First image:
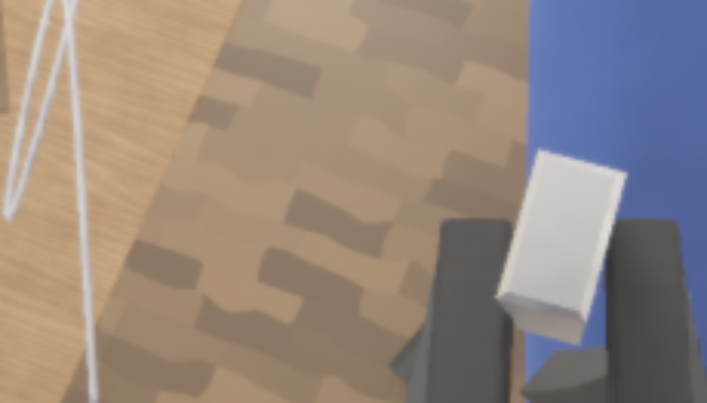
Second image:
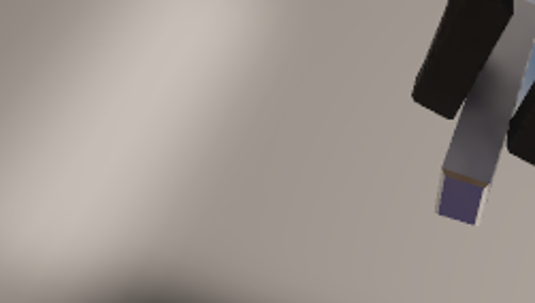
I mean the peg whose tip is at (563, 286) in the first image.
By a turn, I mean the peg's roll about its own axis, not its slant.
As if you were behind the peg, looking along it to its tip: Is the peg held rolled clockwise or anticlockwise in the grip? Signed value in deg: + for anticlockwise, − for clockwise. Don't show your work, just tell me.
-15

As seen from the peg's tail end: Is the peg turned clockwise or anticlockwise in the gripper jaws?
clockwise
